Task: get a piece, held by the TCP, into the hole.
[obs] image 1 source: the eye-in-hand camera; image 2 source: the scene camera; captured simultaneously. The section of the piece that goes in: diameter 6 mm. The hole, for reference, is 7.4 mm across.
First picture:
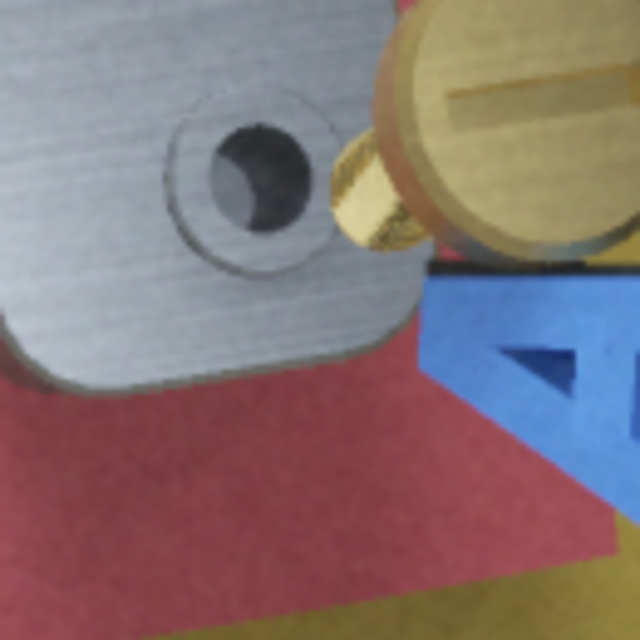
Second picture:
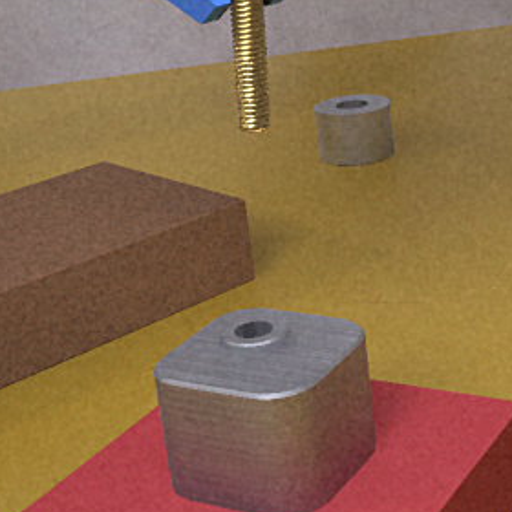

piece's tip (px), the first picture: [383, 193]
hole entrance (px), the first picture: [261, 178]
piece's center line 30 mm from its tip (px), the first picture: [539, 103]
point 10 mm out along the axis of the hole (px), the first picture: [296, 164]
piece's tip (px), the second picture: [255, 127]
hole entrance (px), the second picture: [253, 329]
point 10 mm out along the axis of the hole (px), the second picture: [247, 280]
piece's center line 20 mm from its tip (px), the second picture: [247, 17]
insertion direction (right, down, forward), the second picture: [0.08, 0.94, 0.33]
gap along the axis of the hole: 38 mm
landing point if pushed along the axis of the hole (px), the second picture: [279, 323]
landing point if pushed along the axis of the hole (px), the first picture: [225, 243]

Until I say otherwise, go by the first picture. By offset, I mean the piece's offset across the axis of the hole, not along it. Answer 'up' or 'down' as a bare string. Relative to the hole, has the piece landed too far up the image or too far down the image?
down

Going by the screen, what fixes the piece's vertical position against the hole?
Bring it higher

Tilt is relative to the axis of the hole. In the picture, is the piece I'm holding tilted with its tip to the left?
No

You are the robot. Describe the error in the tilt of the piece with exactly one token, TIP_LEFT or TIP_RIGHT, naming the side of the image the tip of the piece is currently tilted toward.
TIP_RIGHT

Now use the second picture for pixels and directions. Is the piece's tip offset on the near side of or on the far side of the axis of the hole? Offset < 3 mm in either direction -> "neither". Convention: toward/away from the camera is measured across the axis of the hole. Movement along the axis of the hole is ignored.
neither
